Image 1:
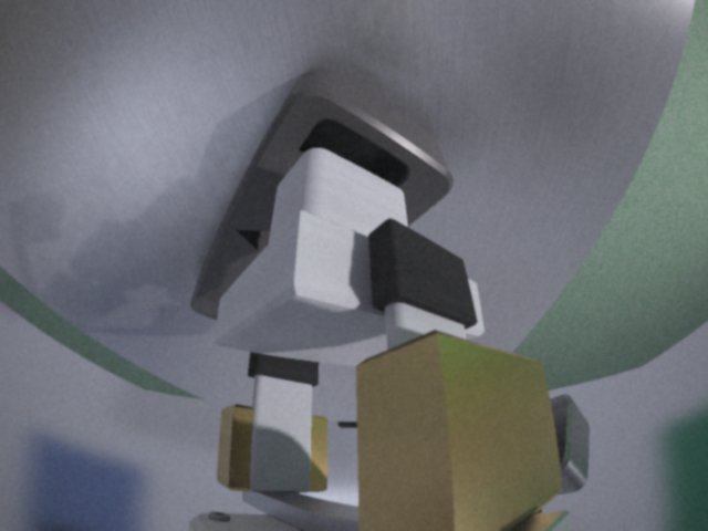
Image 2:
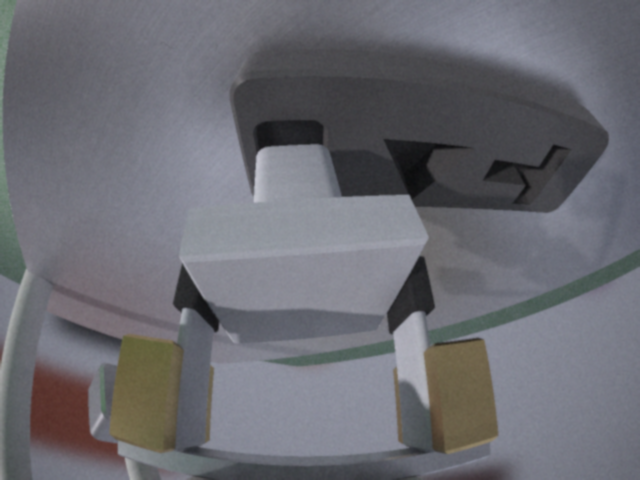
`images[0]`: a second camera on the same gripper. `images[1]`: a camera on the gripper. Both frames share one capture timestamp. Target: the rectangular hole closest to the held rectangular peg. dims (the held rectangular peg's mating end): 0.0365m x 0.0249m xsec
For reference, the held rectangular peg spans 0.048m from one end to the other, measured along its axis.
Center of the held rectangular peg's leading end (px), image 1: (341, 192)
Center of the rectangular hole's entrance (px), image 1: (348, 168)
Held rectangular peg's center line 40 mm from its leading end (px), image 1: (339, 314)
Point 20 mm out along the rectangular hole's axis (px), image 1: (347, 208)
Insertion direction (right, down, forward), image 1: [0.02, -0.81, 0.59]
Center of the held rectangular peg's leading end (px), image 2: (293, 187)
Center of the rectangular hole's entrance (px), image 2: (292, 160)
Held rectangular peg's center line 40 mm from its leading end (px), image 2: (303, 281)
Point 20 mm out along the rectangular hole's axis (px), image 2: (289, 199)
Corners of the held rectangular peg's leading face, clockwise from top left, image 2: (255, 147), (330, 144), (324, 218), (264, 222)
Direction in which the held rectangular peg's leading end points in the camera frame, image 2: [-0.13, -0.78, 0.62]
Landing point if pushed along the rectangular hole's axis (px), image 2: (295, 164)
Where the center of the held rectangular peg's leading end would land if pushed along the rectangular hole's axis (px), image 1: (342, 168)
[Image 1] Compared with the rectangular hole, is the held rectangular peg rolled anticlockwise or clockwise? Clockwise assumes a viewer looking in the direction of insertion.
Clockwise
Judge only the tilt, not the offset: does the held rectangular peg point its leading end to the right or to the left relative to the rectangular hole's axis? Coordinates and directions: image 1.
Left
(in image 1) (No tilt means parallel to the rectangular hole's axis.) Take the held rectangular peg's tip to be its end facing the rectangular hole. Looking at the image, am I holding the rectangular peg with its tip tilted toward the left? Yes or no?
Yes
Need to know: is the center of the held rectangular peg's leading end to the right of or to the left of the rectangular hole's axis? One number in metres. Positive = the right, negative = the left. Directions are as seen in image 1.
-0.002
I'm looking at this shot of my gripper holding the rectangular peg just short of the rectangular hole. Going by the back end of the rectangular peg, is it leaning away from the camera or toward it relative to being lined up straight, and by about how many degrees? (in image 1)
Away from the camera, 9°
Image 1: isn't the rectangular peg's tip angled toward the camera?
yes
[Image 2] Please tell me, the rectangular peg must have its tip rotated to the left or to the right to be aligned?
To the right.
